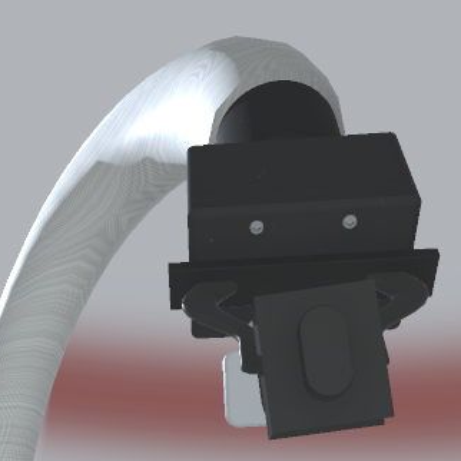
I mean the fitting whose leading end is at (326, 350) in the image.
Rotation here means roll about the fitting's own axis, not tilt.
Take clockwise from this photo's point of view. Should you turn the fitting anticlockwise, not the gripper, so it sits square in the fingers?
No
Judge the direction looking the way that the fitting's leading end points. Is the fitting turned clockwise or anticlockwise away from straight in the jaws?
Clockwise
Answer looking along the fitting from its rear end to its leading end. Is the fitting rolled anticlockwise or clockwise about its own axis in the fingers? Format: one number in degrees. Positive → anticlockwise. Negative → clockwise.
-6
